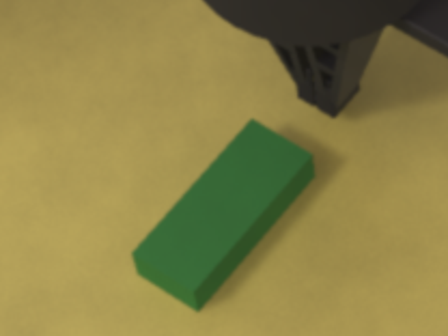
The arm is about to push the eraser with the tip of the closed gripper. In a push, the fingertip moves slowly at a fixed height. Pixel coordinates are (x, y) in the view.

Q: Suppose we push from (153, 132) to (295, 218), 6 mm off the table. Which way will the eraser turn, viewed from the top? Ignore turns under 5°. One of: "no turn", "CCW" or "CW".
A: CW

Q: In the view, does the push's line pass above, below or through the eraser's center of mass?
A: Above it
